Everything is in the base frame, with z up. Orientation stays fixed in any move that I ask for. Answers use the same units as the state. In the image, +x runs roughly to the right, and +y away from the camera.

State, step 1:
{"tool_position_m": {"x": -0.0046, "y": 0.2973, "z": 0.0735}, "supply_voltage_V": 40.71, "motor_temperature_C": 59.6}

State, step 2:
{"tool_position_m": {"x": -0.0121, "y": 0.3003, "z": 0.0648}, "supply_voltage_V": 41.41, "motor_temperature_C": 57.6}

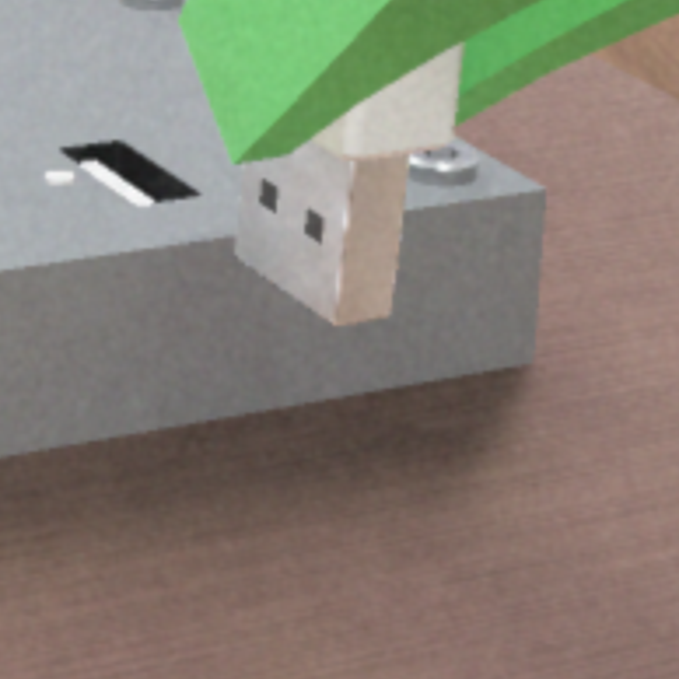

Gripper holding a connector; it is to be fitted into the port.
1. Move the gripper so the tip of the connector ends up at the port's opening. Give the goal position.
{"x": -0.0275, "y": 0.3208, "z": 0.0643}
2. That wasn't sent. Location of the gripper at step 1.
{"x": -0.0046, "y": 0.2973, "z": 0.0735}
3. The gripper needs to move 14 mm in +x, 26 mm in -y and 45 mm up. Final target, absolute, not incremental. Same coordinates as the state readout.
{"x": 0.0019, "y": 0.2743, "z": 0.1098}
